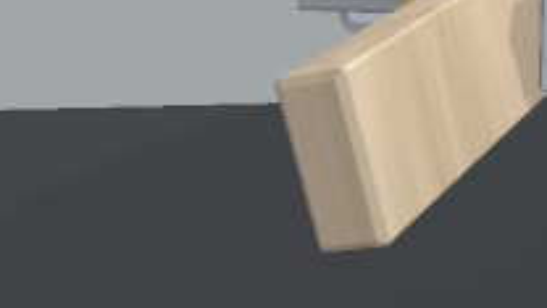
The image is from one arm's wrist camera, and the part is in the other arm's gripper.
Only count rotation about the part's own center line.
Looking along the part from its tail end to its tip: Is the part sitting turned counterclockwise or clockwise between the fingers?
Clockwise
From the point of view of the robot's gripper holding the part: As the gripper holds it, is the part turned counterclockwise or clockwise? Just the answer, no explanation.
Clockwise
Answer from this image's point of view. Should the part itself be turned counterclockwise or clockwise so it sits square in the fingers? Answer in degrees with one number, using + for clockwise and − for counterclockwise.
13.6
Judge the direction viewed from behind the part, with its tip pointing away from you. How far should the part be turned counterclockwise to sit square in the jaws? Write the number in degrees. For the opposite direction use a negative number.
13.6
